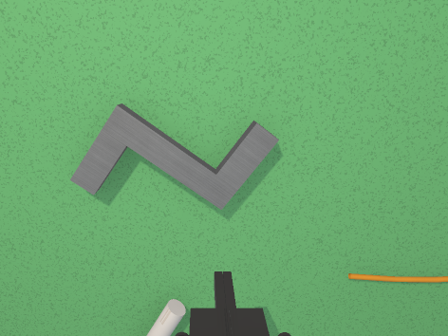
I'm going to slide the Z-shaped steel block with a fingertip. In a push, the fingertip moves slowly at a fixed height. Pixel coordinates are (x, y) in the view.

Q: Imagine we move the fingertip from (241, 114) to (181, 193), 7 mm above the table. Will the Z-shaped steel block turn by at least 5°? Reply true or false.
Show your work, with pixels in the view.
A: In the view, it goes mostly down.
The center of mass is at (173, 158).
The push's line passes right of the center of mass.
Pushing down, right of the center of mass, turns it clockwise.
Answer: true
